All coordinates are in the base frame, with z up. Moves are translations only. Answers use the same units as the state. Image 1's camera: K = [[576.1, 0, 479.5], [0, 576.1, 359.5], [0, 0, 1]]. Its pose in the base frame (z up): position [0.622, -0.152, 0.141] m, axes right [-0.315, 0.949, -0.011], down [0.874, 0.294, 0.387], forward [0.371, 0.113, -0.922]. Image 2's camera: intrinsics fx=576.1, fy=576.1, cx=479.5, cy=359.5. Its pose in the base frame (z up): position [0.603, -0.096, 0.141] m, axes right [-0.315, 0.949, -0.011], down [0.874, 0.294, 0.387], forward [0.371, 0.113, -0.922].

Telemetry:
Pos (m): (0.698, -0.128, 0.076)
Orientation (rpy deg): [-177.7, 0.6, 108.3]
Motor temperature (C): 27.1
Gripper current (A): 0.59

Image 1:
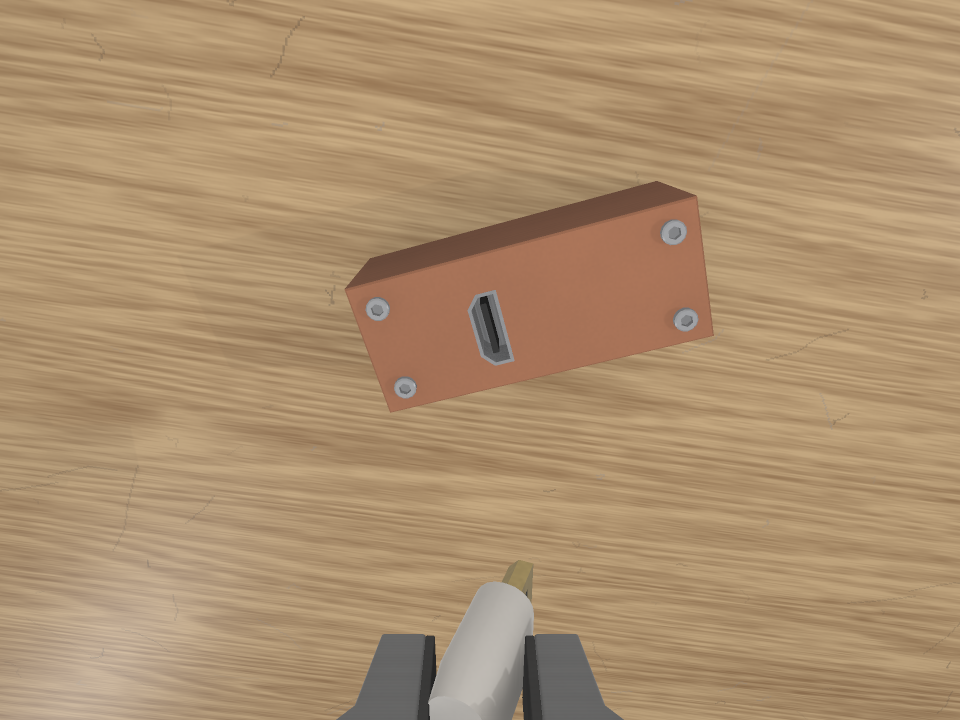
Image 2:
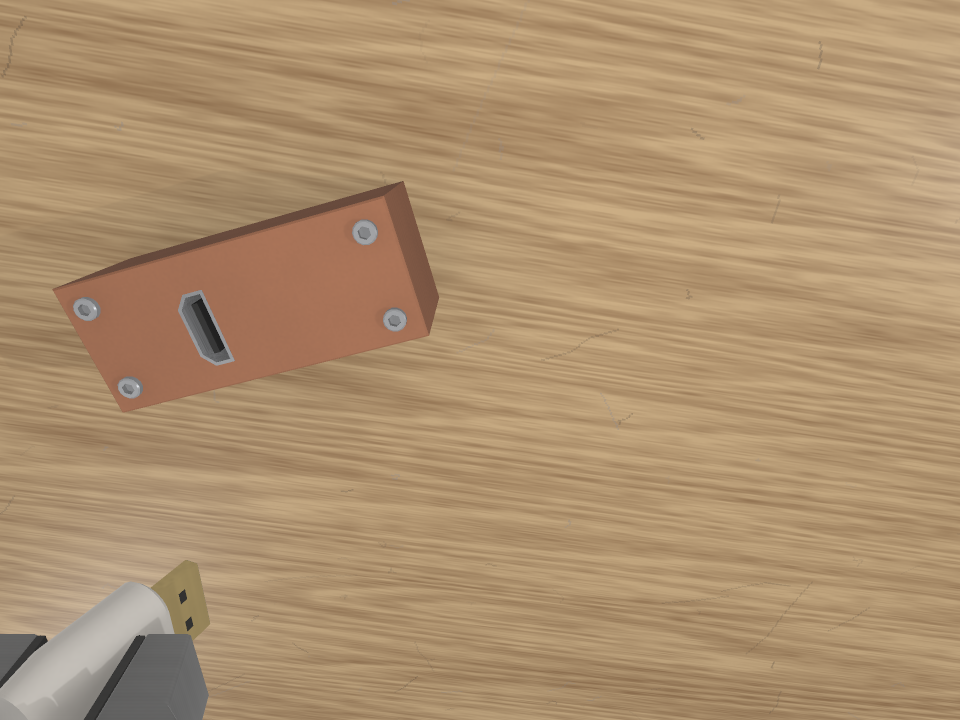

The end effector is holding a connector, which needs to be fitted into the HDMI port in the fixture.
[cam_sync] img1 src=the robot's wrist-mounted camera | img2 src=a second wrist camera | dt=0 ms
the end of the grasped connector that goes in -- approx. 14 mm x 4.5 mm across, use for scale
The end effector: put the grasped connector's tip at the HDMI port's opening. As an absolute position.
(0.663, -0.146, 0.044)
